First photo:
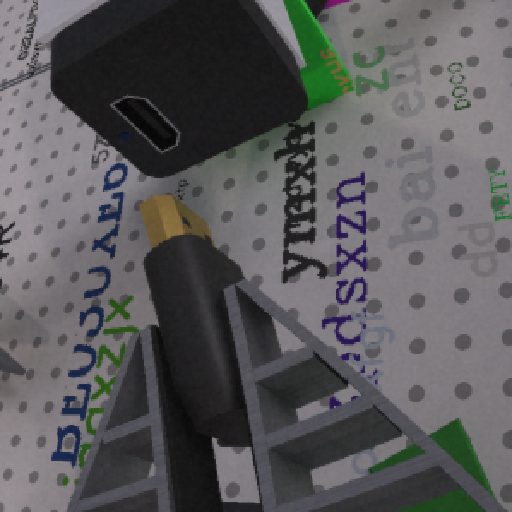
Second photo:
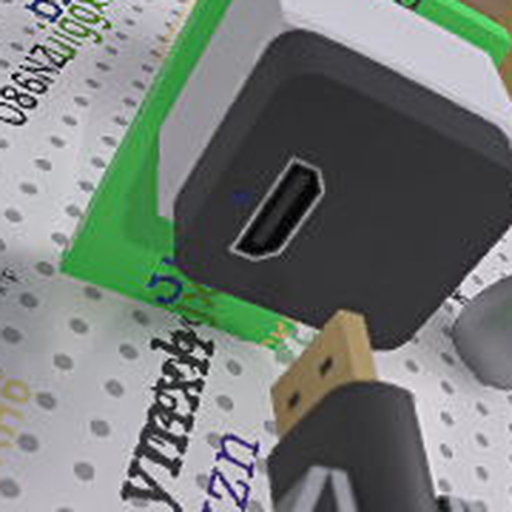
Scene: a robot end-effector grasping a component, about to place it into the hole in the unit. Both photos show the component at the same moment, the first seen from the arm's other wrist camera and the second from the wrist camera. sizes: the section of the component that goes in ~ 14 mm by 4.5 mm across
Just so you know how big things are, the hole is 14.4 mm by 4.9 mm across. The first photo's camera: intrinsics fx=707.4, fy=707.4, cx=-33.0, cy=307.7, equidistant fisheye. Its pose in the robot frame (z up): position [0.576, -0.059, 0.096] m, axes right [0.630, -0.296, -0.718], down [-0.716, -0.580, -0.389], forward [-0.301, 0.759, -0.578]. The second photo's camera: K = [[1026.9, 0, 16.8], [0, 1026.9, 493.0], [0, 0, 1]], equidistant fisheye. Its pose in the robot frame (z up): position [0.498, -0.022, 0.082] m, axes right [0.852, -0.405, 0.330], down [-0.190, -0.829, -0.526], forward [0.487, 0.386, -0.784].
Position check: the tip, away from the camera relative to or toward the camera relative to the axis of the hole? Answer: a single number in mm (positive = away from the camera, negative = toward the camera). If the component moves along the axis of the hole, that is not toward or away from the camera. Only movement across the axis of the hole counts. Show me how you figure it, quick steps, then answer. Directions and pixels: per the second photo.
The second photo: tip at (321, 353), hole at (281, 214)
The first photo: tip at (177, 215), hole at (150, 122)
Let g be the gap along the axis, d the offset away from the second photo's camera, and s the offset to the right in the second photo
s ≈ 2.6 mm
In the second photo it looks 14.3 mm out along the axis: 0.62 g + 0.79 d - 0.01 s = 14.3
In the first photo it looks 2.8 mm across the axis (right is positive): 0.92 d + 0.4 s = 2.8
Solving: g = 20.7 mm, d = 1.9 mm
Answer: +1.9

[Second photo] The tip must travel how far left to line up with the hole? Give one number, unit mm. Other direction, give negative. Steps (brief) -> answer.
Tip at (321, 353), hole at (281, 214)
Gap along the axis ≈ 20.8 mm
Pushed straight in, it lands at (304, 224)
Its miss has a component of 22.2 px right
Scale that way ≈ 8.64 px/mm
Offset = 22.2 / 8.64 = 2.6 mm
Answer: +2.6

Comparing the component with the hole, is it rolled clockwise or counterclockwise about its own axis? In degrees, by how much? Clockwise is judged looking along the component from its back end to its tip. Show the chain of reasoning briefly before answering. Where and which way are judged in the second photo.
Across its tip, its midline runs from (302, 348) to (339, 357)
Matched to the hole, that would run from (303, 348) to (339, 357)
So it's rolled about 2° counterclockwise
Answer: 2° counterclockwise

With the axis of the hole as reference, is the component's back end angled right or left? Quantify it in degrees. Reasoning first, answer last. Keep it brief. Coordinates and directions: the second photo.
Tip at (321, 353)
10 mm back along its center line: (338, 437)
If it were straight, that would be at (329, 428)
The difference has a component of 8.2 px right
At about 10.35 px/mm, that's 8.2 / 10.35 = 0.8 mm
Its back end leans asin(0.8 / 10) = 5° that way, so its tip points left
Answer: 5° right

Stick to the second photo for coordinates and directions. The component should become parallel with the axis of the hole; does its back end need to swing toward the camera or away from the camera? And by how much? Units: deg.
9° toward
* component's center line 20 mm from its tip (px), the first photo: (213, 332)
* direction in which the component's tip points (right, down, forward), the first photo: [-0.08, -0.84, 0.53]
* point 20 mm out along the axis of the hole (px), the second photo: (294, 336)
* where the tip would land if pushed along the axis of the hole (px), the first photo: (166, 114)
